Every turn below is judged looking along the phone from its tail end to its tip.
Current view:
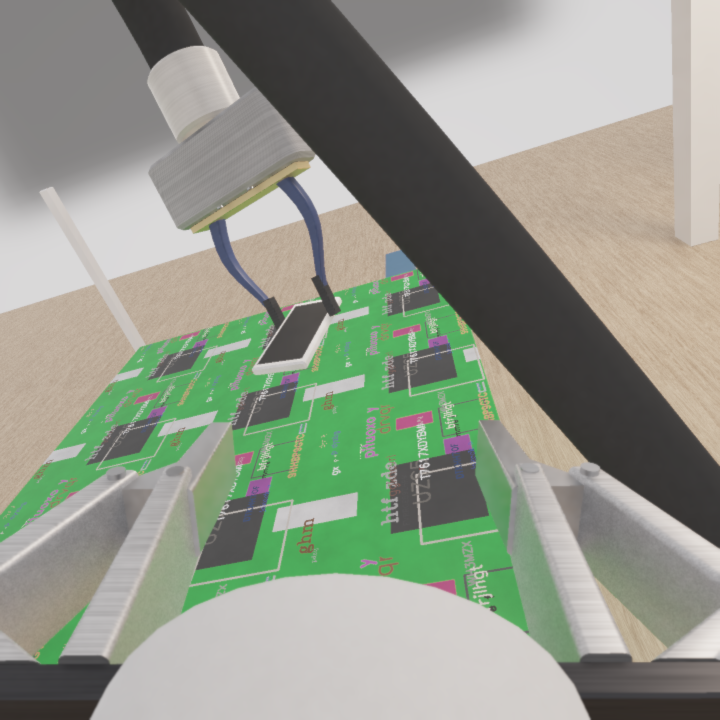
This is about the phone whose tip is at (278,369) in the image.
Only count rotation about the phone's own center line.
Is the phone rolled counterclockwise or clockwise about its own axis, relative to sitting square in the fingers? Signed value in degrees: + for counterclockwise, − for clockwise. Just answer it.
13
